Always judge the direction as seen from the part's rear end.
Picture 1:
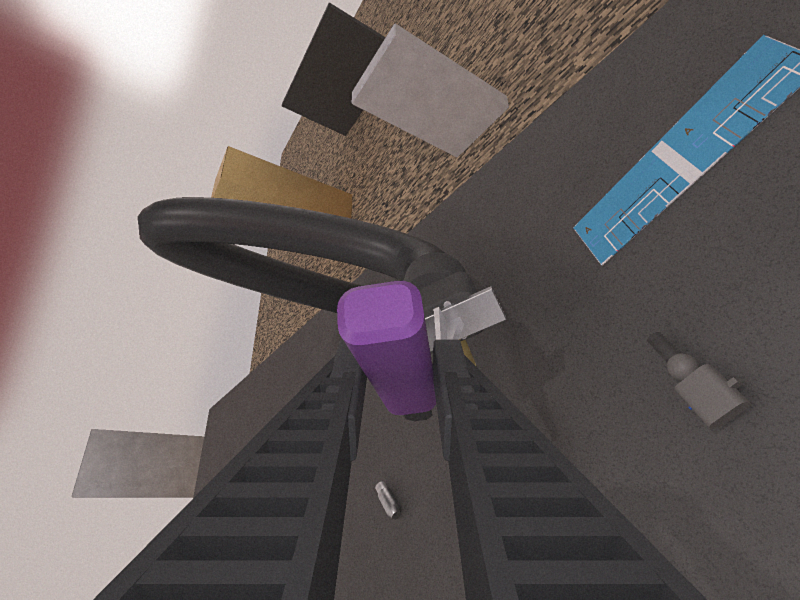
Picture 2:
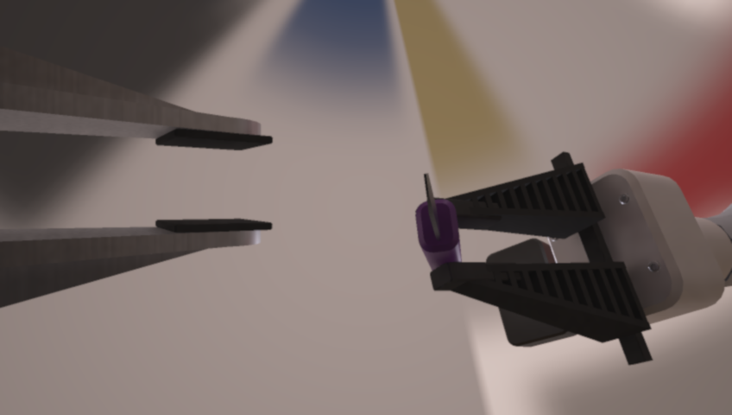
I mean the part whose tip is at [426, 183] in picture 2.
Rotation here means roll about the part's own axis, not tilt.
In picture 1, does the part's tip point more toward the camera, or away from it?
away
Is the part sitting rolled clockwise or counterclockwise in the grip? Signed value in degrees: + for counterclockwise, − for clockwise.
+6
